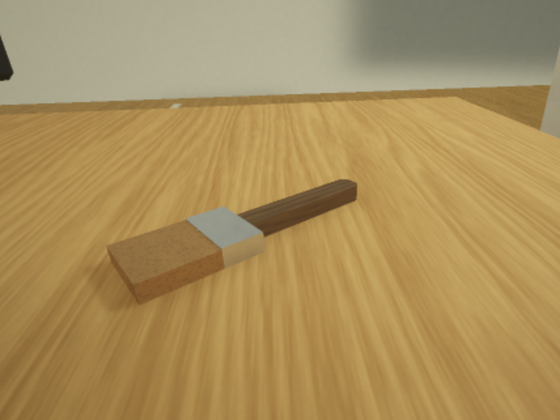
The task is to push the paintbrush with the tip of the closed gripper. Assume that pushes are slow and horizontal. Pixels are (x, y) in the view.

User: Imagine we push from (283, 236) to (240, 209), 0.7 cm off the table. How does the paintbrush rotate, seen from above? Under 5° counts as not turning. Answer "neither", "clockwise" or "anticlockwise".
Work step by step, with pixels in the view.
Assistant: In the view, it goes mostly left.
The center of mass is at (237, 230).
The push's line passes above the center of mass.
Pushing left, above the center of mass, turns it counterclockwise.
Answer: anticlockwise
